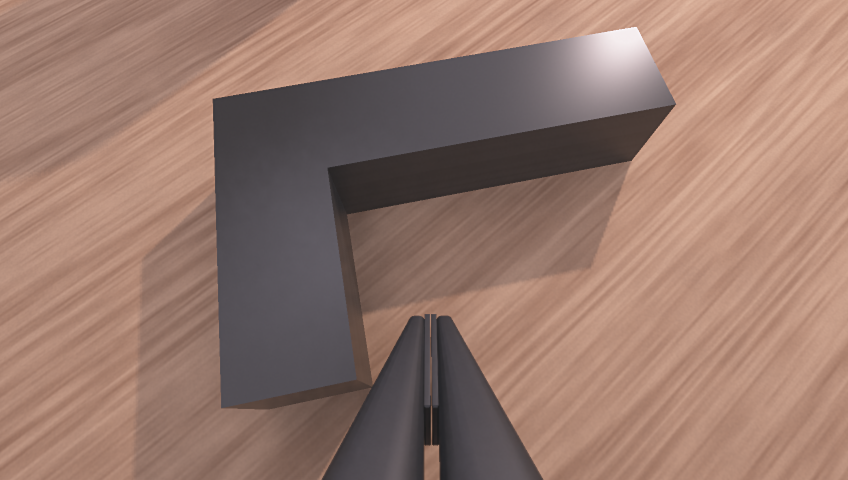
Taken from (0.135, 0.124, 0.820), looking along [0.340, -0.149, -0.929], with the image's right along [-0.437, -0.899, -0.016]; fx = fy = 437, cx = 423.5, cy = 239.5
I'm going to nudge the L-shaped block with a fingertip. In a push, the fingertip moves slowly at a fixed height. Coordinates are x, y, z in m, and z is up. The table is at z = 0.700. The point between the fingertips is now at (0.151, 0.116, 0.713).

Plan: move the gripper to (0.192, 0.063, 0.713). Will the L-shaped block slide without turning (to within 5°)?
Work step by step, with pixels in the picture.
The push goes from (430, 332) to (531, 125).
In the picture, it goes mostly up.
The center of mass is at (401, 175).
The push's line passes right of the center of mass.
Pushing up, right of the center of mass, turns it counterclockwise.
Answer: No

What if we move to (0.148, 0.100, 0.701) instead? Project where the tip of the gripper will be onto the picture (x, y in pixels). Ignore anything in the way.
(488, 324)

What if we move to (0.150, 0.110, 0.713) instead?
(455, 327)
